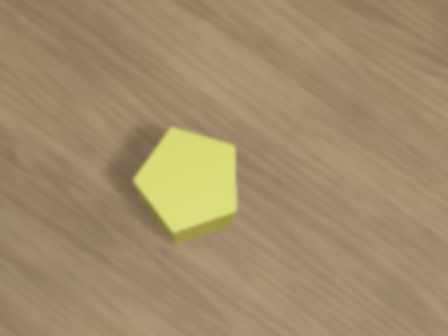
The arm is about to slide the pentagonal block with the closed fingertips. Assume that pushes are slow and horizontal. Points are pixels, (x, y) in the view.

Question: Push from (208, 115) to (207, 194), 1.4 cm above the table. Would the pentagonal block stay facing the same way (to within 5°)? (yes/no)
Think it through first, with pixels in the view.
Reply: In the view, it goes mostly down.
The center of mass is at (189, 189).
The push's line passes right of the center of mass.
Pushing down, right of the center of mass, turns it clockwise.
Answer: no
